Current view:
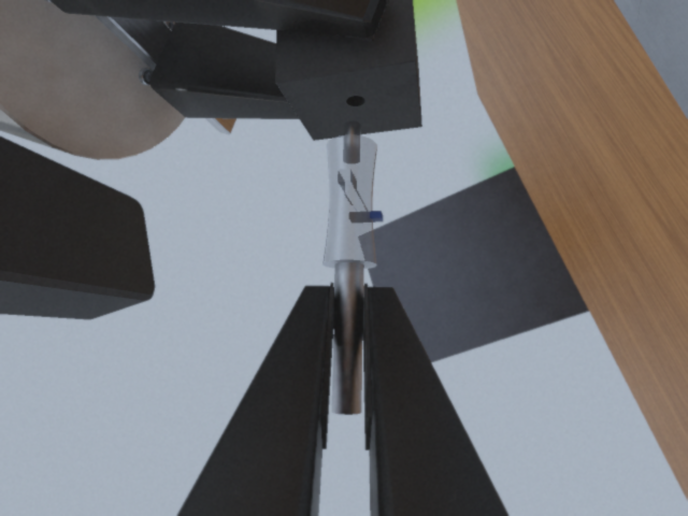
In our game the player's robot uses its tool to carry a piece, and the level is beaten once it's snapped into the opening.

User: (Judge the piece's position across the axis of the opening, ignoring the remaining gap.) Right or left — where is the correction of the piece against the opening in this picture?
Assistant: Right

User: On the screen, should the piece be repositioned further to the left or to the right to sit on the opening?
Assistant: It should be repositioned further to the right.

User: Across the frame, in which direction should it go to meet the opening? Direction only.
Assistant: right

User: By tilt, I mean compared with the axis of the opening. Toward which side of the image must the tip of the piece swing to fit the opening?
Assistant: Left

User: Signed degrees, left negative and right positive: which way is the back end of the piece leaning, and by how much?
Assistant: -2.1°

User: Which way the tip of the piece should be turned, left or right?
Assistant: It should be turned to the left.
